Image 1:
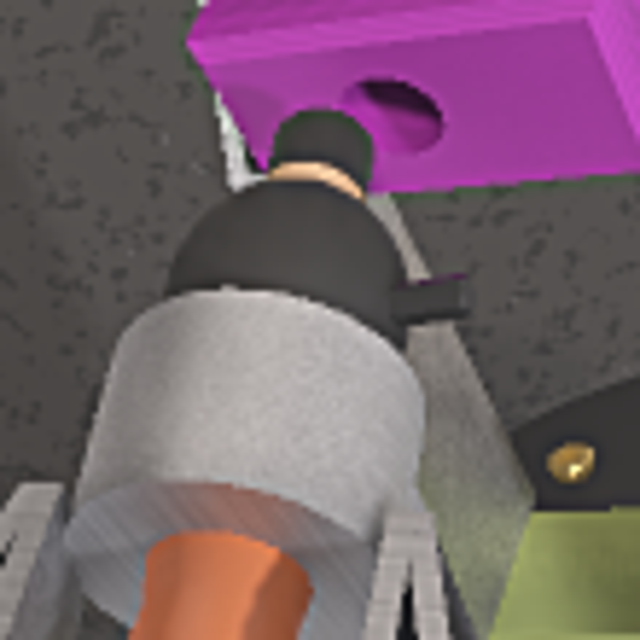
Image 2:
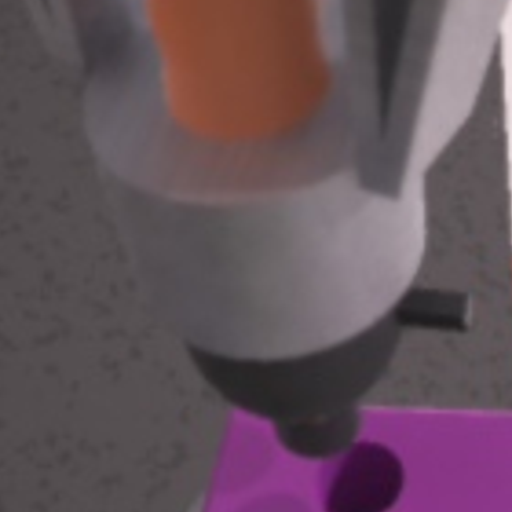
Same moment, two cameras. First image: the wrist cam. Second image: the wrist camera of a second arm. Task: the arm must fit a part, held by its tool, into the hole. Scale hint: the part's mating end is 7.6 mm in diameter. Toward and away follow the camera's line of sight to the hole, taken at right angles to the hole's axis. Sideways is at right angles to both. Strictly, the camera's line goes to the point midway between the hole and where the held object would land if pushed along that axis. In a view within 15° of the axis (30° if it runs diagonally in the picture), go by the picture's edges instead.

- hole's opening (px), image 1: (391, 116)
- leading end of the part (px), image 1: (325, 143)
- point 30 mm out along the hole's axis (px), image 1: (280, 443)
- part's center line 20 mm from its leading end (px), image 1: (276, 356)
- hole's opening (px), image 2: (358, 481)
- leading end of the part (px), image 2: (317, 422)
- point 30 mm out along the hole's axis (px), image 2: (263, 246)
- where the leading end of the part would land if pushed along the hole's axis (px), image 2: (331, 453)
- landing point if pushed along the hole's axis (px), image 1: (343, 96)
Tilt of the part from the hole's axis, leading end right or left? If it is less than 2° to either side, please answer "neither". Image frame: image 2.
left
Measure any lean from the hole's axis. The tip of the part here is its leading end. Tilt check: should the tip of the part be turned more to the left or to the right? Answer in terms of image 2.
right
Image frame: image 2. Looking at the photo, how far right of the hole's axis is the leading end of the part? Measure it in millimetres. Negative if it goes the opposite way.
-1.2
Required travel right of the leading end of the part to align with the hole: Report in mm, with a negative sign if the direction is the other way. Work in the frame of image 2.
1.2
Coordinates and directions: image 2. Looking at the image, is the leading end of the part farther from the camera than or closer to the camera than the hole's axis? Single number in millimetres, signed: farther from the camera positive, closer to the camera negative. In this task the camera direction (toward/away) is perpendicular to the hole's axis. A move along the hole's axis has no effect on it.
3.7
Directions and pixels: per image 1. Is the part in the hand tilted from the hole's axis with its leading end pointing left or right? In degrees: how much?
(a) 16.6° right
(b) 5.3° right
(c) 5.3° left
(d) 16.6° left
c
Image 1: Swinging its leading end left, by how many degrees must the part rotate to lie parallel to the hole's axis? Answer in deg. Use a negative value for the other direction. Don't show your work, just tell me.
-5.3
